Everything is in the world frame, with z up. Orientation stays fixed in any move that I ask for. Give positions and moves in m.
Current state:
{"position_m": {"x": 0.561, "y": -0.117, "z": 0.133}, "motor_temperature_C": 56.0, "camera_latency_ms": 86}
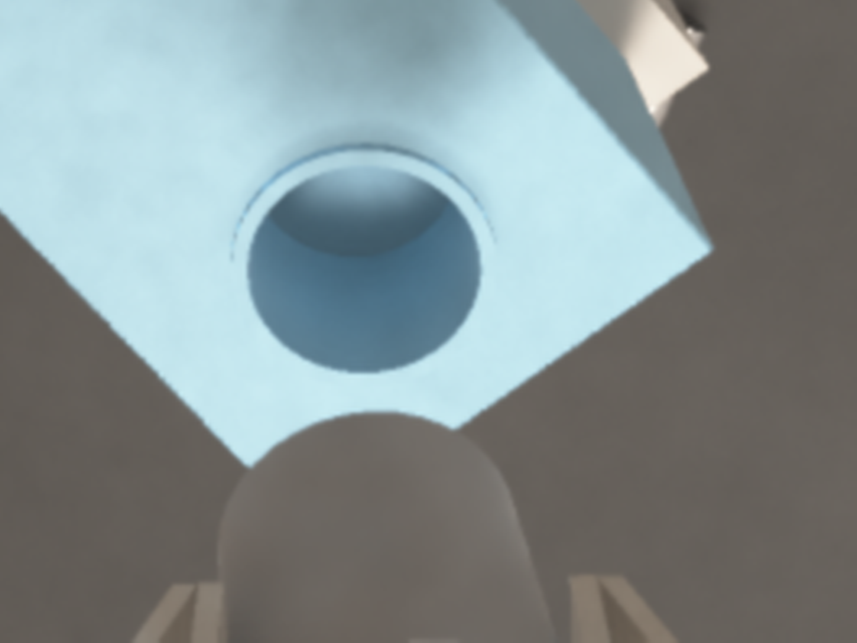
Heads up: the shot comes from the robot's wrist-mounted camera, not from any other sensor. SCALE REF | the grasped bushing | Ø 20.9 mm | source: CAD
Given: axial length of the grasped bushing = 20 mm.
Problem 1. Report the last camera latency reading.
86 ms

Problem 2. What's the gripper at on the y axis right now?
-0.117 m
